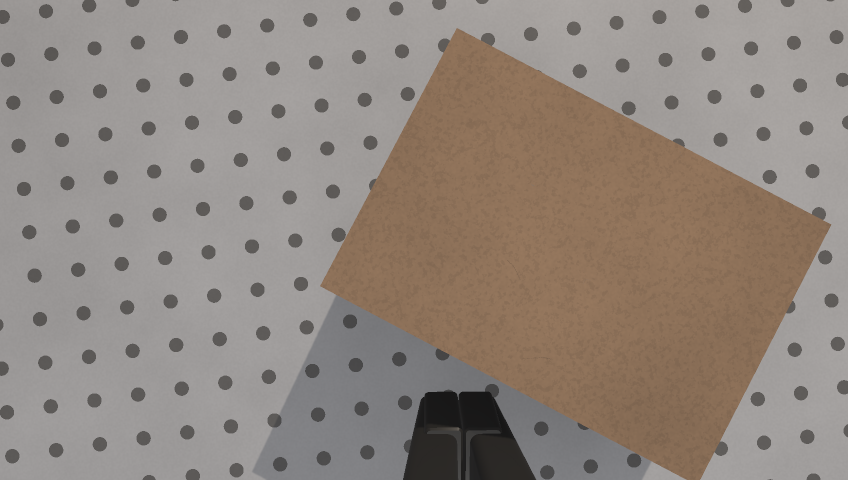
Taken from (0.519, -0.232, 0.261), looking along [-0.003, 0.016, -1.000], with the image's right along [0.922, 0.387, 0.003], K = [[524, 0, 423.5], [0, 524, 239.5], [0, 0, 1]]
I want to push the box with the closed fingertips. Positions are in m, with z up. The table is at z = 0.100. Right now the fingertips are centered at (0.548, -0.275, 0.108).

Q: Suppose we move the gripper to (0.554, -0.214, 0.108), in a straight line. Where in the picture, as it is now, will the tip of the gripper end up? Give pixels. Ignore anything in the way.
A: (557, 237)

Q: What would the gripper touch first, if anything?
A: The box
